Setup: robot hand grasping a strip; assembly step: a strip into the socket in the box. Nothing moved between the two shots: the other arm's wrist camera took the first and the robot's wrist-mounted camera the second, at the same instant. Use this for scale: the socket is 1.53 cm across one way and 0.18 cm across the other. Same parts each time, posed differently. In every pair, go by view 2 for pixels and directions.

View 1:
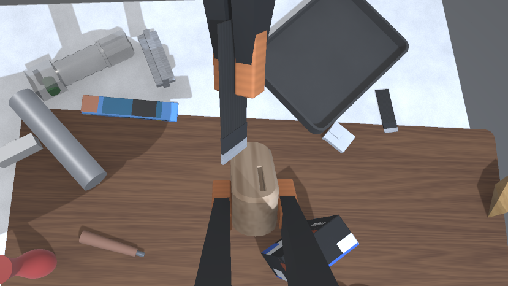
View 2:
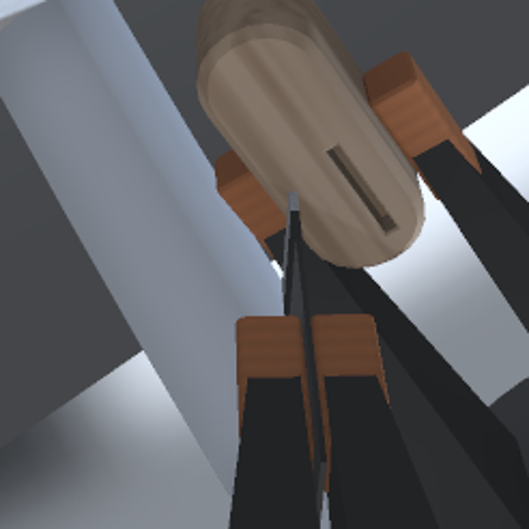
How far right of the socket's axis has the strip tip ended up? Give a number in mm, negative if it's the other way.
-10.0
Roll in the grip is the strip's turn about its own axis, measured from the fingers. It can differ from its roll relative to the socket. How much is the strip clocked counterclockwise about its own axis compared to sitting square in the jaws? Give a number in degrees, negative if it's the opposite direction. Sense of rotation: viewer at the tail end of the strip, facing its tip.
-3
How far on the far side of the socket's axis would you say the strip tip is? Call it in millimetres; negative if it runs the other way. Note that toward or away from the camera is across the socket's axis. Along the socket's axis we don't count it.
0.6
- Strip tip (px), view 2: [289, 239]
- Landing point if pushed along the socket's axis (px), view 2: [285, 206]
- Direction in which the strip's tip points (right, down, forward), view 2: [-0.01, -0.59, 0.81]

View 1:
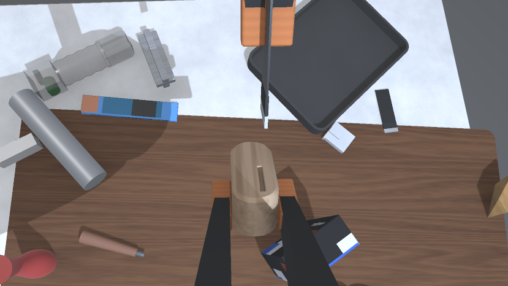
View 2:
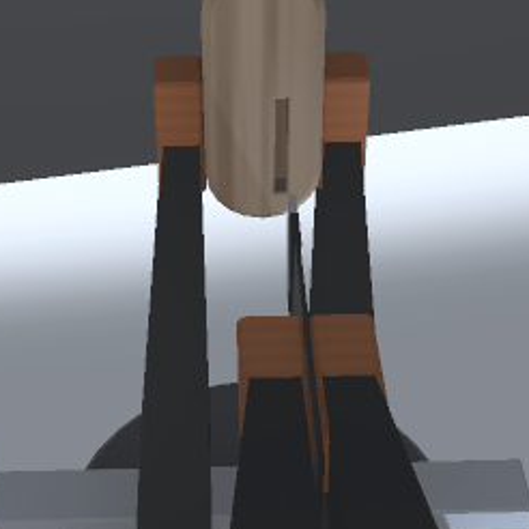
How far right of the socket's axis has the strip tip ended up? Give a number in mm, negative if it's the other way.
0.0
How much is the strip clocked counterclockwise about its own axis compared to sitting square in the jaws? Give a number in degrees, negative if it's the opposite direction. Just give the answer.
0
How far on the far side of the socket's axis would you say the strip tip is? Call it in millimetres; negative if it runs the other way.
0.0
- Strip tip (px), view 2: [291, 243]
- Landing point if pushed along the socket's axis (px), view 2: [281, 147]
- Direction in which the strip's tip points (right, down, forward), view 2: [-0.01, -0.57, 0.82]

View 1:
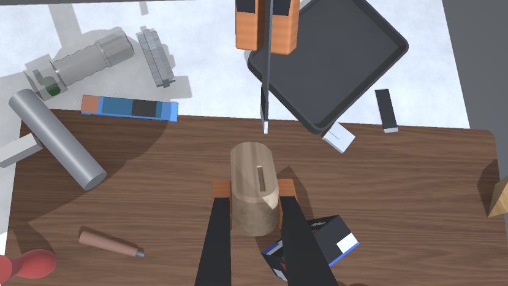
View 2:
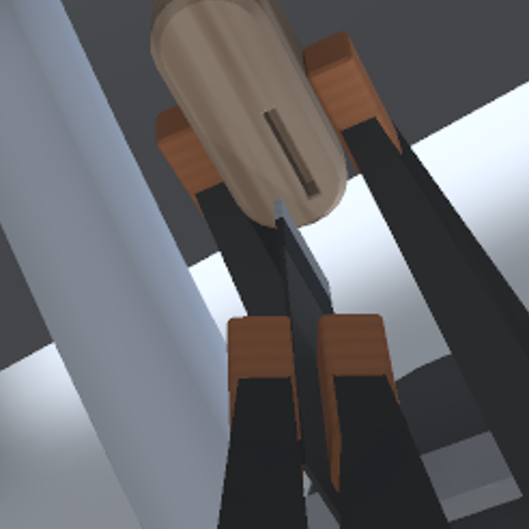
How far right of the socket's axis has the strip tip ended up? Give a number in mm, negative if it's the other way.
-0.1
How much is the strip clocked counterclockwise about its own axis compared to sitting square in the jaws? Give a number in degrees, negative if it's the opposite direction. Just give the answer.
25
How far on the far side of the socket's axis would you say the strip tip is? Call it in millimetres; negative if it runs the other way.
-0.2
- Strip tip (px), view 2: [301, 243]
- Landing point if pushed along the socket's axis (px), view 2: [291, 153]
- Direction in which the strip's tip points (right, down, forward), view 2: [-0.01, -0.57, 0.82]

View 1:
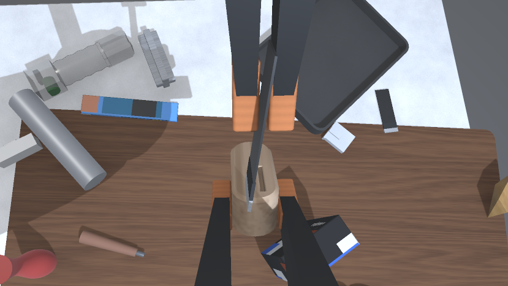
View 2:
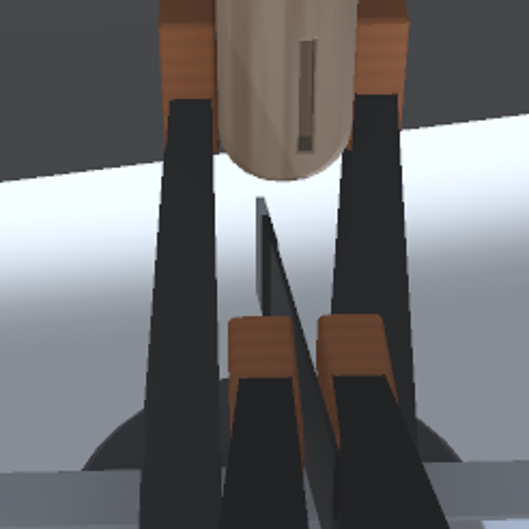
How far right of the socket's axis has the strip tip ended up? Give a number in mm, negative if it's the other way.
-7.5
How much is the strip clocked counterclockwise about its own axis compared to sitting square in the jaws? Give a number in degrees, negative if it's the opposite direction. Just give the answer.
0
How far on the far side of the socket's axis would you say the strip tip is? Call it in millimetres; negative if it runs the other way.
17.1
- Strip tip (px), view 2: [260, 245]
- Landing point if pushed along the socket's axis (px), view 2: [258, 221]
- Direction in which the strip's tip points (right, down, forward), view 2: [-0.13, -0.56, 0.82]

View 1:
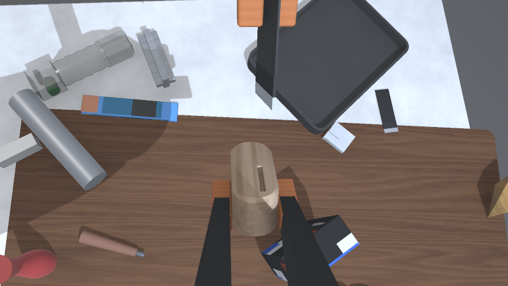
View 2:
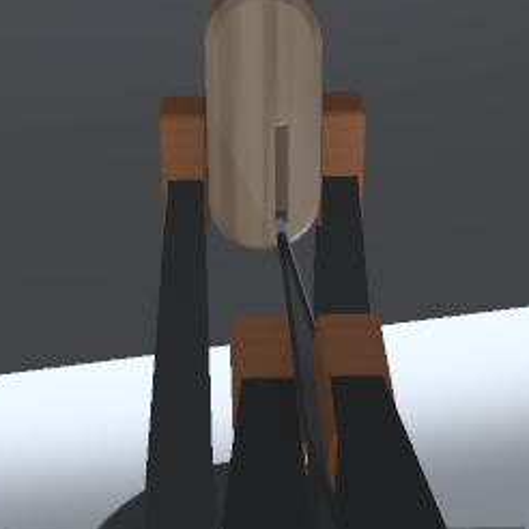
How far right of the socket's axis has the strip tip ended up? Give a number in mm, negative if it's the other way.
0.0
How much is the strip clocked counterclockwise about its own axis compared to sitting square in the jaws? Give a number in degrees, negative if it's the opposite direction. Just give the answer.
16
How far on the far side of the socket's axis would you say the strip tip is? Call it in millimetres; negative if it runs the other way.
0.0
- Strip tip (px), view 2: [294, 268]
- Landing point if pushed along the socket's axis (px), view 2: [281, 175]
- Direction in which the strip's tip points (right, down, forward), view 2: [-0.01, -0.45, 0.90]

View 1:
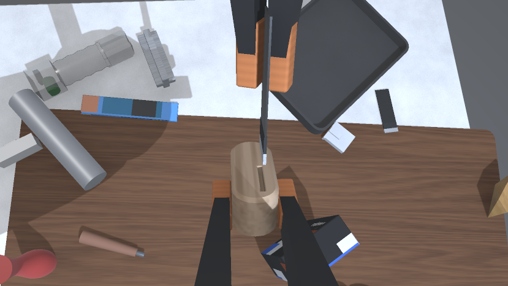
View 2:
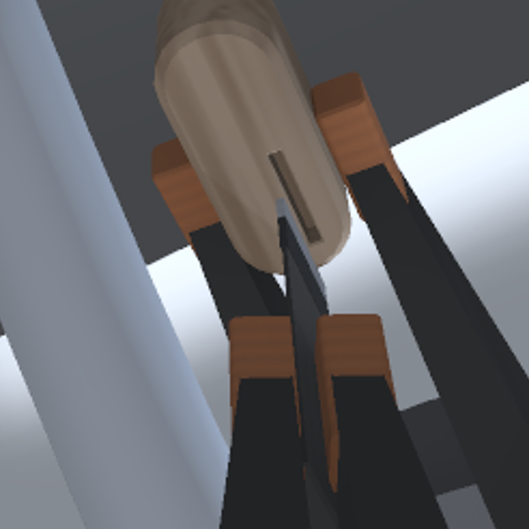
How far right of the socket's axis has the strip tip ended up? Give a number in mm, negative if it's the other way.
0.0
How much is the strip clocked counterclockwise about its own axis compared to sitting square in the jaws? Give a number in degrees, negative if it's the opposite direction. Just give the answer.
22
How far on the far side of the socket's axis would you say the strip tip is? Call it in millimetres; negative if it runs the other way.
-0.1
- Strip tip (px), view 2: [300, 243]
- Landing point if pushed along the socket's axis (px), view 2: [295, 198]
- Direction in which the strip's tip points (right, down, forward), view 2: [-0.01, -0.57, 0.82]
